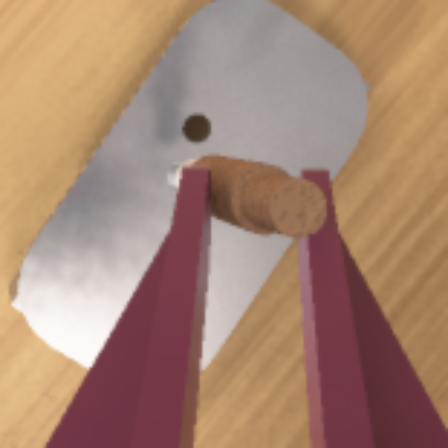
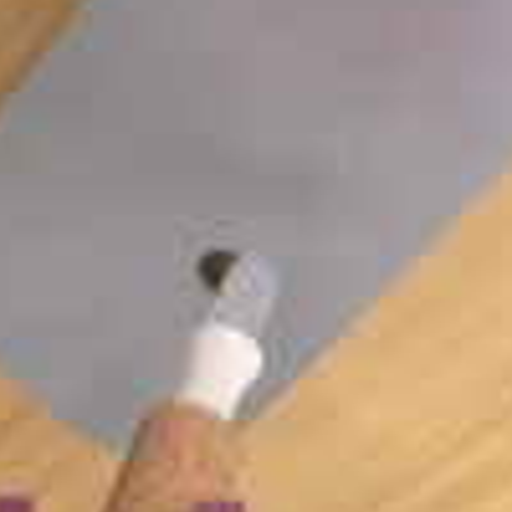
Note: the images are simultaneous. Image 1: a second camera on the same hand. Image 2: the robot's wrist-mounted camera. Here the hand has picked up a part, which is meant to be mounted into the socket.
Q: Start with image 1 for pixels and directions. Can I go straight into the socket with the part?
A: Not yet. Tilt the part's rear end 10 degrees down in the image, pivoting on its tip. Shift the part 5.1 mm right and 6.0 mm up in the image. Then push it straight in.
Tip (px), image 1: (180, 175)
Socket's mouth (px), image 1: (197, 128)
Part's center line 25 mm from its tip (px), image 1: (215, 185)
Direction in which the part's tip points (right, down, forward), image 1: [-0.25, 0.11, 0.96]
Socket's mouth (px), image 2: (222, 273)
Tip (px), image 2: (253, 276)
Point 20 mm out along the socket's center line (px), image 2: (175, 374)
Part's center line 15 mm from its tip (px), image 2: (213, 380)
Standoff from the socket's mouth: 10.4 mm
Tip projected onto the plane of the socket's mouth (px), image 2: (275, 227)
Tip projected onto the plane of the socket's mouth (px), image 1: (169, 161)
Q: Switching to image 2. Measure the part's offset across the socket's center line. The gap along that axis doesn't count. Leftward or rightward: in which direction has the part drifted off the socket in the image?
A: Rightward
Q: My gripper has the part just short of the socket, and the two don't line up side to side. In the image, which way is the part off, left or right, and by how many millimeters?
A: Right, 2.9 mm
